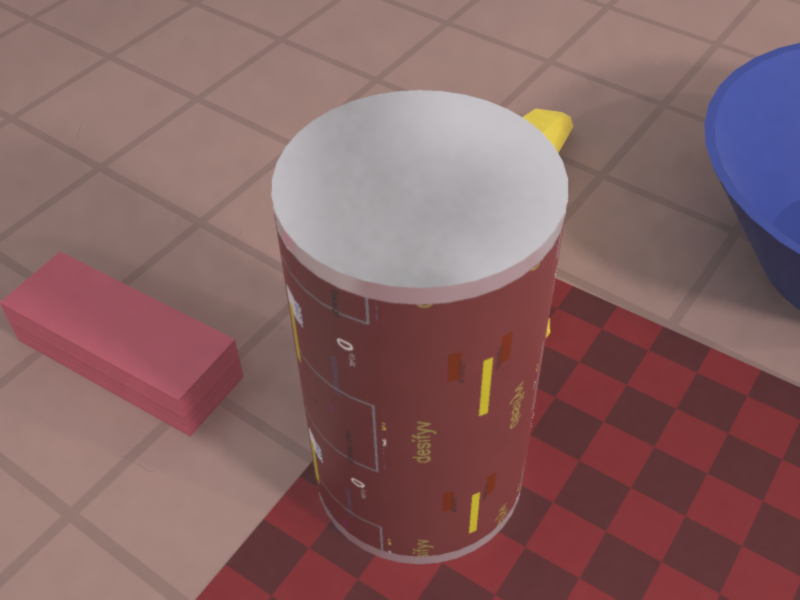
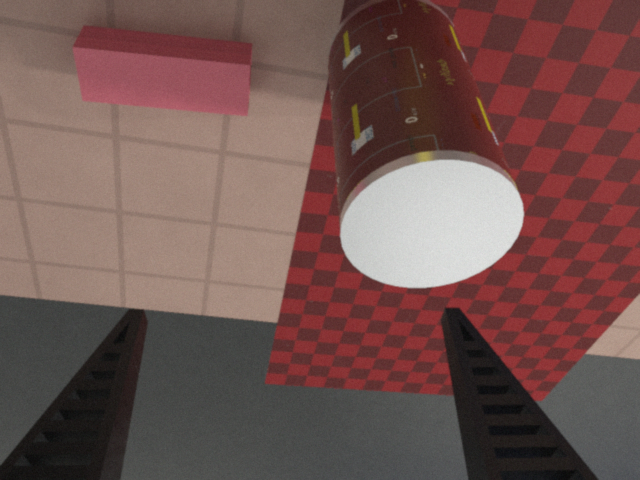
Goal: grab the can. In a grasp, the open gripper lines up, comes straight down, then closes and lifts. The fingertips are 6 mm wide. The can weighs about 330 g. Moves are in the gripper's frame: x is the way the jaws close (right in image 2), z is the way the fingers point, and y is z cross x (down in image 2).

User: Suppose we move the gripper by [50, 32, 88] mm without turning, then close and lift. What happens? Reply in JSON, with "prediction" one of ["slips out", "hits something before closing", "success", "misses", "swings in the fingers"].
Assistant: {"prediction": "success"}

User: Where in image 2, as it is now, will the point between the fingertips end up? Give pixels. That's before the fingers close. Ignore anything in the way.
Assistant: [419, 183]

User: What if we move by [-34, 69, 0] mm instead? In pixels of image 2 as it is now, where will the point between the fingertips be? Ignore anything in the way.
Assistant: [196, 435]

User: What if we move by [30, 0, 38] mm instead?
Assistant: [395, 212]
